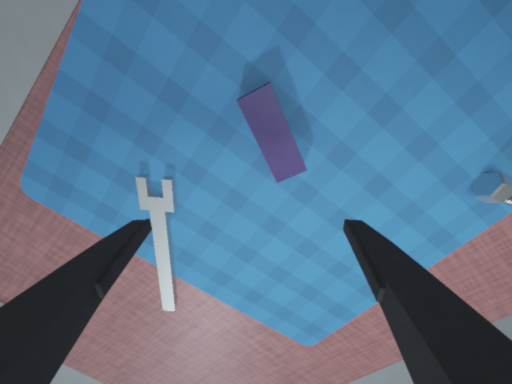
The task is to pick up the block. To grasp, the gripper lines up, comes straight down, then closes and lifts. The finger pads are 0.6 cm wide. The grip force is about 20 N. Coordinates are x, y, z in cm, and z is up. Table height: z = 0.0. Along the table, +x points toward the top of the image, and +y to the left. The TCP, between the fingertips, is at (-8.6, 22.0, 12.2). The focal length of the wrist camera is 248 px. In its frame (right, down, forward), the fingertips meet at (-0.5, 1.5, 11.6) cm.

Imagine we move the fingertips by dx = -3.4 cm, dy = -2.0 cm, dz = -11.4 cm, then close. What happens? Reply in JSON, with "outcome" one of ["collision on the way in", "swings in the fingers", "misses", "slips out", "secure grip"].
{"outcome": "misses"}

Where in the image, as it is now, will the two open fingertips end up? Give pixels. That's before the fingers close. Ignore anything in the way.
(228, 186) and (325, 186)

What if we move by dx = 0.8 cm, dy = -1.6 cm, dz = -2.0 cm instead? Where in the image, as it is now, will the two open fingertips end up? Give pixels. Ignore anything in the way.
(193, 190) and (366, 190)

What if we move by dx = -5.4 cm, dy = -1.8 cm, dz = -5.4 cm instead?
(217, 243) and (337, 244)
